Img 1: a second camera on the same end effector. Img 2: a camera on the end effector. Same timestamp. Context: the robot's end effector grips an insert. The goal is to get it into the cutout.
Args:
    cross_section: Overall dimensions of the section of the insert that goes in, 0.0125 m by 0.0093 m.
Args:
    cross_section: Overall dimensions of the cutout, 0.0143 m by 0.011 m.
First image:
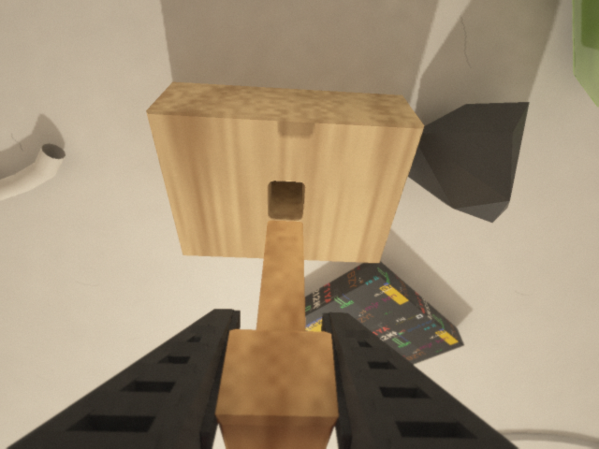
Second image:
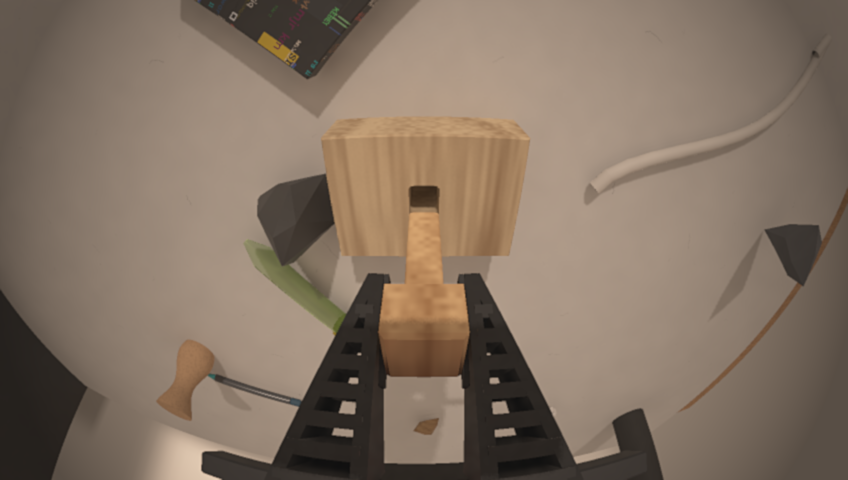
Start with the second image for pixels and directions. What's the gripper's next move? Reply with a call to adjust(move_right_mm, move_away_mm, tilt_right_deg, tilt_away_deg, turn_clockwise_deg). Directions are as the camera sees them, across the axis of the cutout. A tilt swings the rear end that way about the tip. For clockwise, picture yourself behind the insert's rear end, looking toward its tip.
adjust(0.0, 0.2, 0, 0, 0)
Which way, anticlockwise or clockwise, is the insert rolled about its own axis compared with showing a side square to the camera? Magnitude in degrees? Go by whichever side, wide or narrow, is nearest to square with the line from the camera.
0 degrees
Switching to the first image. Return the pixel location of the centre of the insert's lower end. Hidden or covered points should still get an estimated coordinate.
(284, 236)
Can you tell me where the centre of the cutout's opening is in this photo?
(286, 201)
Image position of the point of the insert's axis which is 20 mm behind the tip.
(282, 296)
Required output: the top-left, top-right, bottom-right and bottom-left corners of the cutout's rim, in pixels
(268, 180), (305, 182), (302, 220), (268, 218)
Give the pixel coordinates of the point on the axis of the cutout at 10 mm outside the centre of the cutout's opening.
(285, 222)
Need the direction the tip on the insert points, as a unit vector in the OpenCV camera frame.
[0.00, -0.66, 0.75]
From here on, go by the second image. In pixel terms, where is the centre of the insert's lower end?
(424, 227)
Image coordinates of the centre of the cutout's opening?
(423, 203)
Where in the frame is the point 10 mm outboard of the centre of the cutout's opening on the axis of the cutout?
(423, 218)
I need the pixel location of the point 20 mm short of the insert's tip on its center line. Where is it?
(424, 269)
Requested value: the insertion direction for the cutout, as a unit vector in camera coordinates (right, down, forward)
[0.00, -0.60, 0.80]
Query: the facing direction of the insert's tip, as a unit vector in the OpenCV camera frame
[0.00, -0.60, 0.80]
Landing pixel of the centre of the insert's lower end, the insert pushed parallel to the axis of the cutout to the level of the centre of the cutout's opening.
(424, 202)
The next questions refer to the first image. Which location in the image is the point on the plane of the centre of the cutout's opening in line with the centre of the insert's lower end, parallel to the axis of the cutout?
(286, 202)
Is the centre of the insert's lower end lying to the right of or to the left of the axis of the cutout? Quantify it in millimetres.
0 mm
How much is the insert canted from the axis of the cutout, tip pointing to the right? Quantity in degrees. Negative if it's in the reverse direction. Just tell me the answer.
0
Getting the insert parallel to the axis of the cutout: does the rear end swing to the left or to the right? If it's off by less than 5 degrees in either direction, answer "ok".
ok
